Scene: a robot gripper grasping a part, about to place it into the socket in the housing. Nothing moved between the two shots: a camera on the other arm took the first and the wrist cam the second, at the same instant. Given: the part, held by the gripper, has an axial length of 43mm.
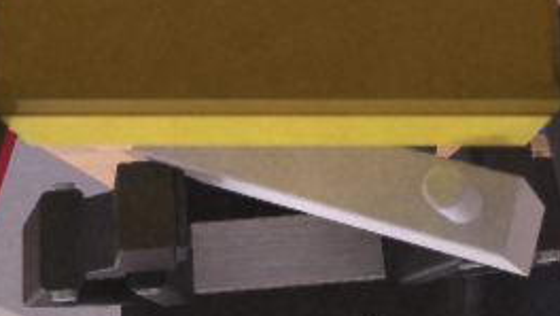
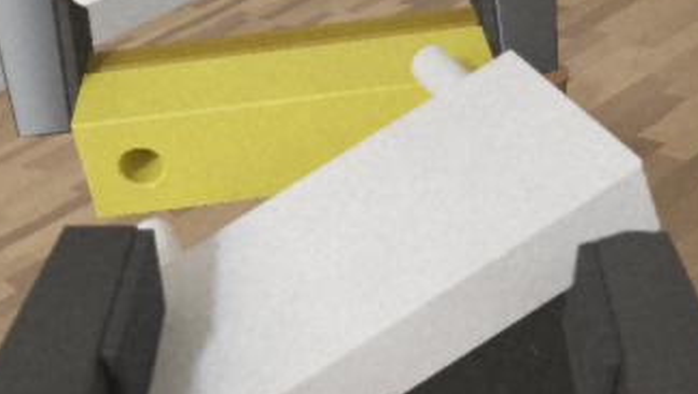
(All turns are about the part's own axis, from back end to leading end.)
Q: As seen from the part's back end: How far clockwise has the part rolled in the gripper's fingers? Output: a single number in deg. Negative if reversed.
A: -23

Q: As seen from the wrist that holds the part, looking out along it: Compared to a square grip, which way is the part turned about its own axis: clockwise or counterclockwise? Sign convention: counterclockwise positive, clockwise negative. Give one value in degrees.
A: 23

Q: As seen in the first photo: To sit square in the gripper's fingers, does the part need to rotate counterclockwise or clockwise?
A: Counterclockwise

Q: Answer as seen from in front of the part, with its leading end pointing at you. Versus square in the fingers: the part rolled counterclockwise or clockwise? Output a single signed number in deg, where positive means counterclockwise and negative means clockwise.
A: -23
